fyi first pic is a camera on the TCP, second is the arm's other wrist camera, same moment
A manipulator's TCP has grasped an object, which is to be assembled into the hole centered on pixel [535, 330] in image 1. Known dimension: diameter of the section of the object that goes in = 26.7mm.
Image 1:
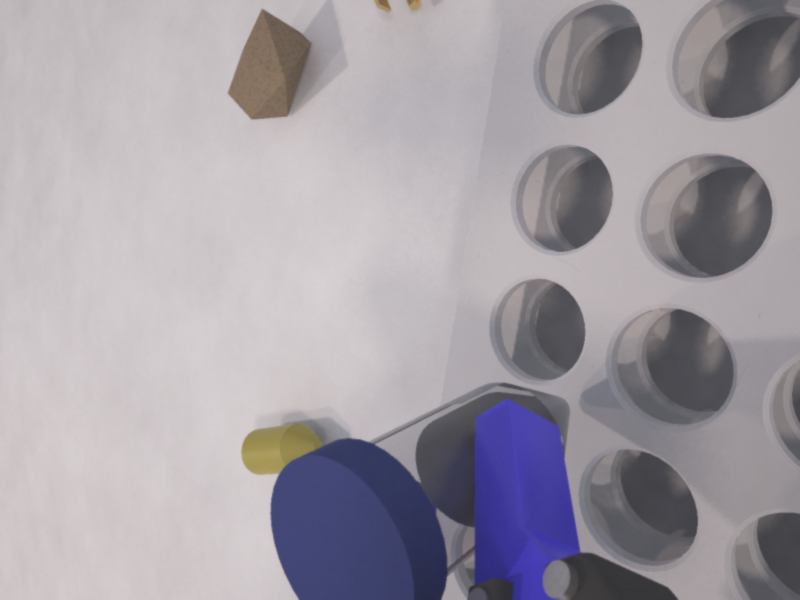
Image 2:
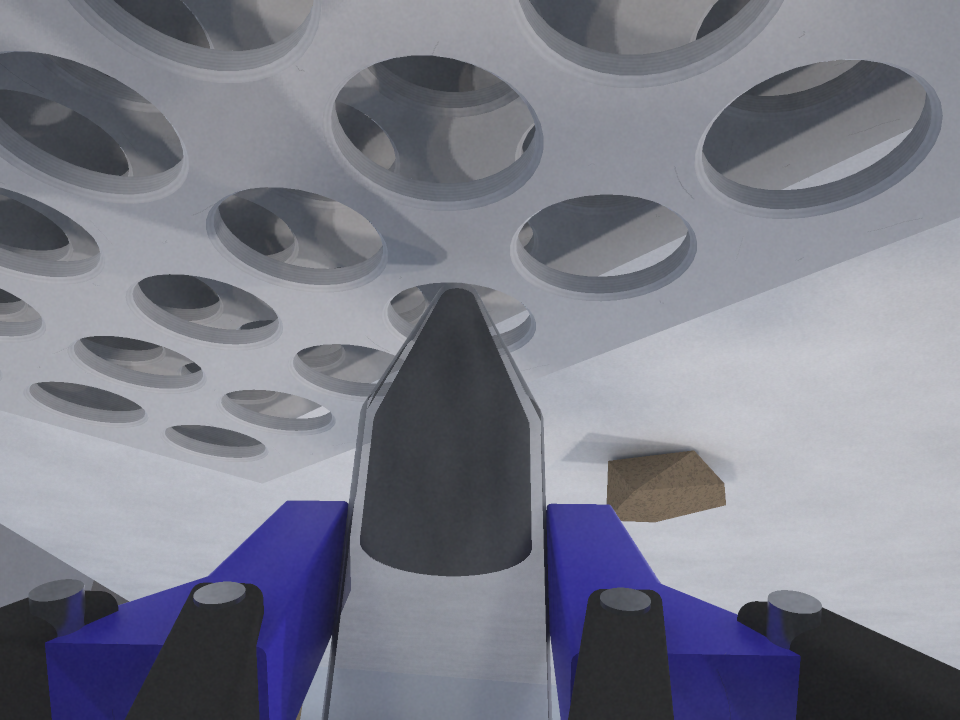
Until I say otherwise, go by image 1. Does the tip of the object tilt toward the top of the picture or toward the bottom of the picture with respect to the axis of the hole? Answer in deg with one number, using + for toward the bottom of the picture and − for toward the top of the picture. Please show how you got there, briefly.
Tip at [557, 408]
50 mm back along its center line: [438, 486]
If it were straight, that would be at [429, 448]
The difference has a component of 38.7 px toward the bottom of the picture
At about 5.38 px/mm, that's 38.7 / 5.38 = 7.2 mm
Its back end leans asin(7.2 / 50) = 8° that way, so its tip points toward the top of the picture
Answer: -8
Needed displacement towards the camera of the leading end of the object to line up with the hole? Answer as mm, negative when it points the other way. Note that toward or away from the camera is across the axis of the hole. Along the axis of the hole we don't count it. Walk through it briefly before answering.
Image 1: tip at [557, 408], hole at [535, 330]
Image 2: tip at [458, 295], hole at [458, 324]
Let g be the gap along the axis, d the offset away from image 1's camera, and s the offset downward in image 1
s ≈ 20.9 mm
In image 1 it looks -2.9 mm out along the axis: 0.51 g + 0.85 d - 0.1 s = -2.9
In image 2 it looks -4.7 mm out along the axis: 0.87 g + 0.1 d - 0.48 s = -4.7
Solving: g = 6.7 mm, d = -5.0 mm
Answer: -5.0
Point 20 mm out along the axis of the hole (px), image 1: [493, 335]
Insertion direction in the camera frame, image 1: [0.68, -0.03, 0.74]
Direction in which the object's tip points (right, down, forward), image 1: [0.64, -0.17, 0.75]
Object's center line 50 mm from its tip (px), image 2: [443, 601]
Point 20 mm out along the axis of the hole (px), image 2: [450, 420]
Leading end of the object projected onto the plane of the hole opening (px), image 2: [461, 261]
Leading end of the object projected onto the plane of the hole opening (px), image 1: [570, 404]
